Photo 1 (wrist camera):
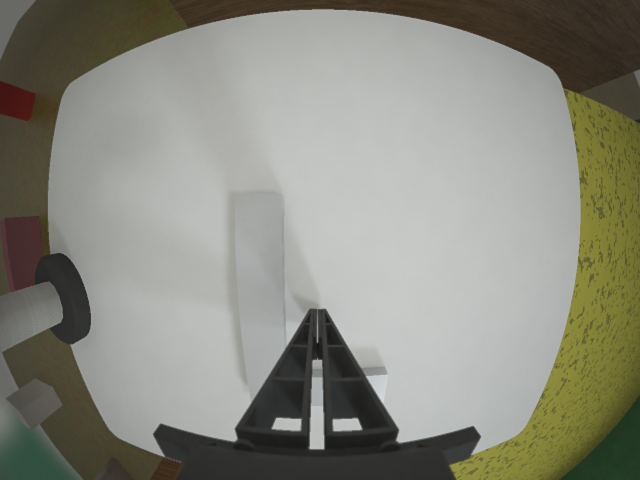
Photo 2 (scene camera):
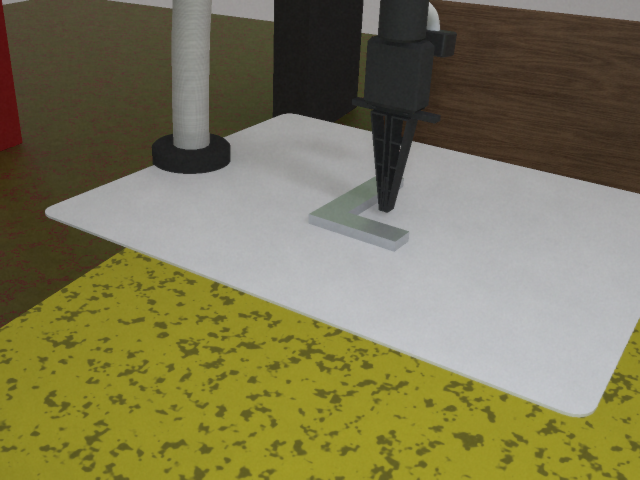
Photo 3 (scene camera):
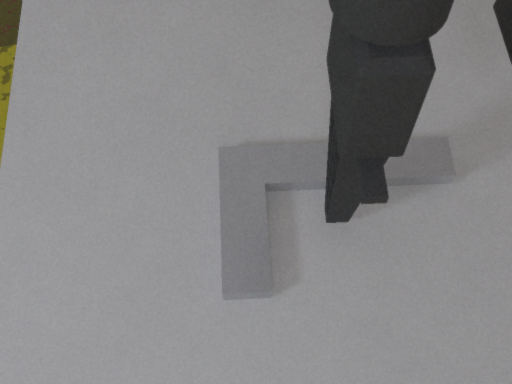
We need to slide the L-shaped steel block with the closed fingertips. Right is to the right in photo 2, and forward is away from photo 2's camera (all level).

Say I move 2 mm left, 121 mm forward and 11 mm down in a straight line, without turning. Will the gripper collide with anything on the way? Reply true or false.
true
